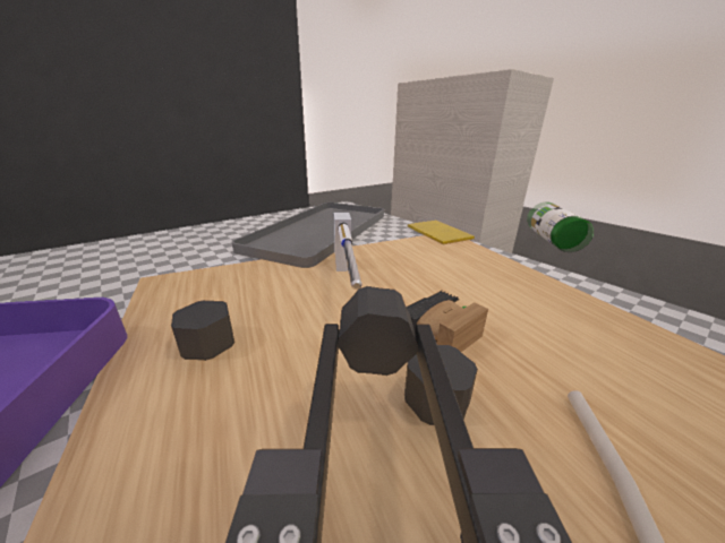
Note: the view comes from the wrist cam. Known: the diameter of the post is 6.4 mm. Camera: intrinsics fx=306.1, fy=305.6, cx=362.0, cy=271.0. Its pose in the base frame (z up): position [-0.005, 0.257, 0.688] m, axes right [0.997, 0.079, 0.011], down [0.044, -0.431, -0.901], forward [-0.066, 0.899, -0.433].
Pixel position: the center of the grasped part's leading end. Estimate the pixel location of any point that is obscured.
(375,315)

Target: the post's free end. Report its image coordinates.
(356,285)

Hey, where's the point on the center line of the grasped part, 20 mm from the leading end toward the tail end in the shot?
(377,341)

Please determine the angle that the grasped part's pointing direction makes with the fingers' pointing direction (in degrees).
0°

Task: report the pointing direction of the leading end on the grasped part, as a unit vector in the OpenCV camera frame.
[-0.01, -0.43, 0.90]

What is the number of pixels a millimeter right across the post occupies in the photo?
1.7

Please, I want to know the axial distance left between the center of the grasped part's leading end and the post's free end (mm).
32.6 mm

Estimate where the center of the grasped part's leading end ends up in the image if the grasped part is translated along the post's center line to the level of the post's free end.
(366,283)

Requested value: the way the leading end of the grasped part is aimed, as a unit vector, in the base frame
[-0.09, 1.00, 0.00]

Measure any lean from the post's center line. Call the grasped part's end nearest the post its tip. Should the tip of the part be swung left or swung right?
It should be swung left.

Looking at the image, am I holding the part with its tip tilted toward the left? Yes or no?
No

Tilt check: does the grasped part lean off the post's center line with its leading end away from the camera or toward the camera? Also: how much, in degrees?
away, 2°

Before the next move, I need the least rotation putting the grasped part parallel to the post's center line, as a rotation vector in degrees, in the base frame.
[0, 0, 7]

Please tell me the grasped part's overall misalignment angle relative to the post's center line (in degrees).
7°
